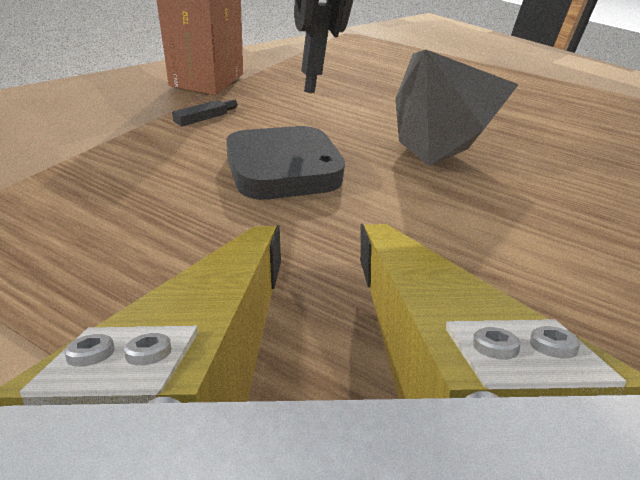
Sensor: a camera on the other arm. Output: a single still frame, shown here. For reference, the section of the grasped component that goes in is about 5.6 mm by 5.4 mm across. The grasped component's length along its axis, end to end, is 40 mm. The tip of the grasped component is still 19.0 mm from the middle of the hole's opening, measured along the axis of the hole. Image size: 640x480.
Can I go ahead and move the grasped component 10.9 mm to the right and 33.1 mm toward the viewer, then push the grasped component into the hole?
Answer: Not yet. Swing the grasped component's rear end 4° to the left, pivoting on its tip. Roll it 9° clockwise, as seen from its rear end. Then make that move, and guide it straight in.
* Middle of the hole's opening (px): (325, 158)
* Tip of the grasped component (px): (309, 91)
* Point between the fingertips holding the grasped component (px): (318, 29)
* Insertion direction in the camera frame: [-0.08, 0.77, 0.64]
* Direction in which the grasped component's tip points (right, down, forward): [-0.15, 0.77, 0.62]
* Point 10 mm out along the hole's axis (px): (327, 139)
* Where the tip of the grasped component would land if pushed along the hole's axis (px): (306, 126)
